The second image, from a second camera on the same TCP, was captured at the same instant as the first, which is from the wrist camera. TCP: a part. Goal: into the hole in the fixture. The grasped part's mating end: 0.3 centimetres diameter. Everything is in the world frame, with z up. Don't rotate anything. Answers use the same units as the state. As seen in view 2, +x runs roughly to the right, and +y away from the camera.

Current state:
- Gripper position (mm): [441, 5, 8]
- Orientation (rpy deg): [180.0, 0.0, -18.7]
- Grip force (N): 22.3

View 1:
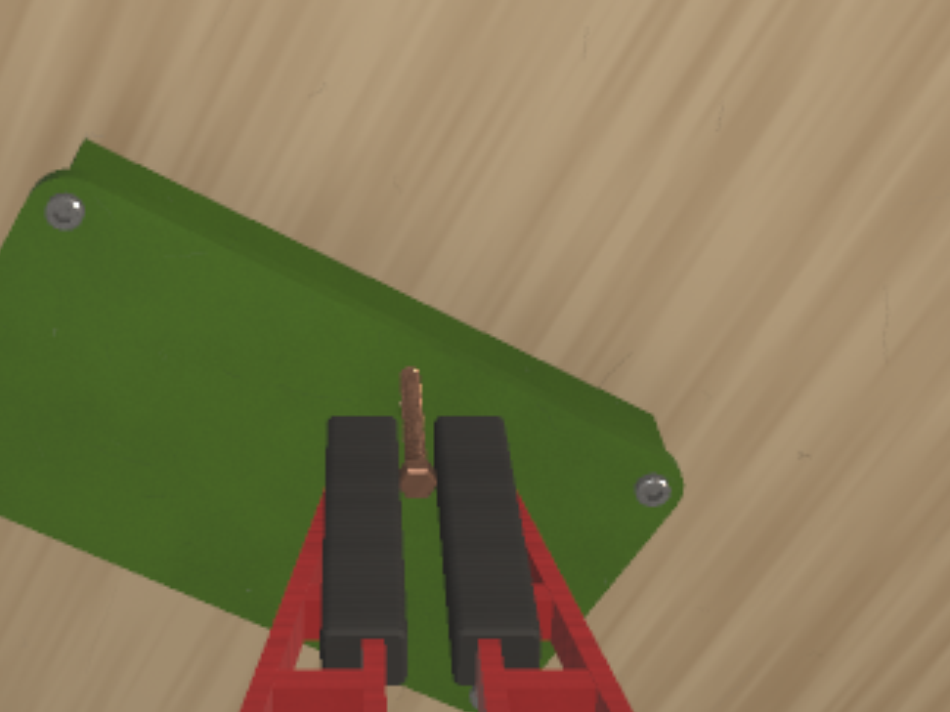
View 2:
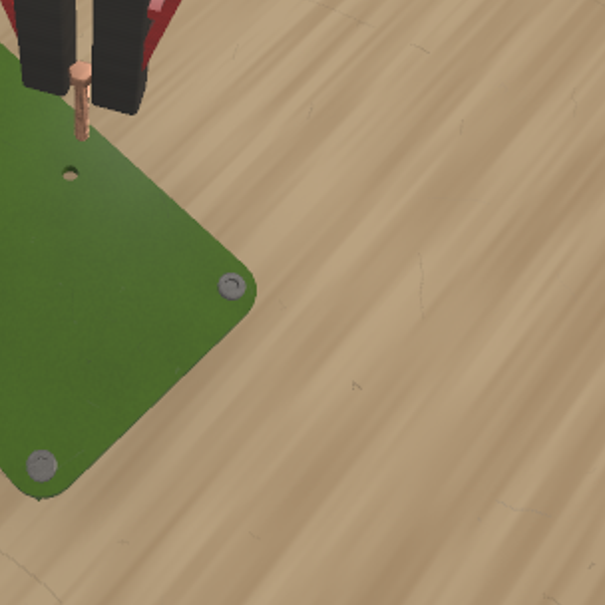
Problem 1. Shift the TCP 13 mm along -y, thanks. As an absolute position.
[441, -8, 8]
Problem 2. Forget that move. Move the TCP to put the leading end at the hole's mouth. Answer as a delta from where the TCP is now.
[-3, -8, -2]
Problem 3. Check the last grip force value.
22.3 N
